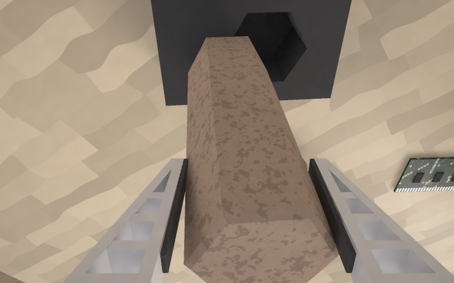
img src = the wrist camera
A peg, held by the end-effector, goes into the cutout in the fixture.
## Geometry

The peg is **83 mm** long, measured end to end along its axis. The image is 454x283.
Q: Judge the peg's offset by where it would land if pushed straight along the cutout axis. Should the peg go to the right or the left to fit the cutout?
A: It should go to the right.
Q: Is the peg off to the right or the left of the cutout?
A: It's off to the left.
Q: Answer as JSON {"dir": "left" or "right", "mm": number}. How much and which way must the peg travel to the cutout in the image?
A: {"dir": "right", "mm": 16}
